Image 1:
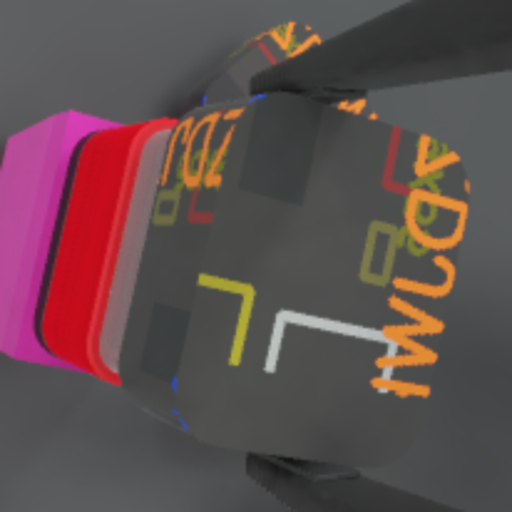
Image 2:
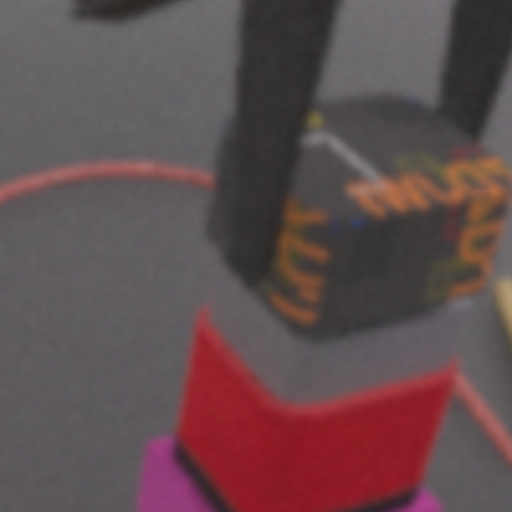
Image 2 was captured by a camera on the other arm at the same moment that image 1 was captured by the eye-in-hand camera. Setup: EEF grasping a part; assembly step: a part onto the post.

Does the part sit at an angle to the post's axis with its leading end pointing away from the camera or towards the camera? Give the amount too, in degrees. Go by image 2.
0°

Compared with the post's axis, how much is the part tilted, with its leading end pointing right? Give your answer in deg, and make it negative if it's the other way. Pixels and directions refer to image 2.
0

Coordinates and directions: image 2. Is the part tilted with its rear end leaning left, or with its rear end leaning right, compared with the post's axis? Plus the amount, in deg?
0°

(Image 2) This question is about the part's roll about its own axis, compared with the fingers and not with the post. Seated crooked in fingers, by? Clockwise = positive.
+13°

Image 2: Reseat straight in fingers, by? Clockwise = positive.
-13°

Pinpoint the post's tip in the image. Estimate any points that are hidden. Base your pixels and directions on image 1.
(247, 271)

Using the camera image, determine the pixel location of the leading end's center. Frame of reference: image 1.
(258, 275)

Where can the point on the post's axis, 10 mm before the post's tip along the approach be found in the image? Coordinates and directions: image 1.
(278, 275)

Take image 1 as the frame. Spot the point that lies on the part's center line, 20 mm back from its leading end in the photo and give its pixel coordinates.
(326, 286)

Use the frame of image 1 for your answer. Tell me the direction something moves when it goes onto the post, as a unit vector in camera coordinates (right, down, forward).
[-0.39, 0.00, 0.92]

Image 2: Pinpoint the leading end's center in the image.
(346, 256)

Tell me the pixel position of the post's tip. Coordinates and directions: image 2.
(344, 276)

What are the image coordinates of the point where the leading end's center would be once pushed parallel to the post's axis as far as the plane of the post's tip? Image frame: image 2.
(342, 276)

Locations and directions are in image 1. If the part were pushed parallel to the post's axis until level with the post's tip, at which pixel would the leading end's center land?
(245, 274)
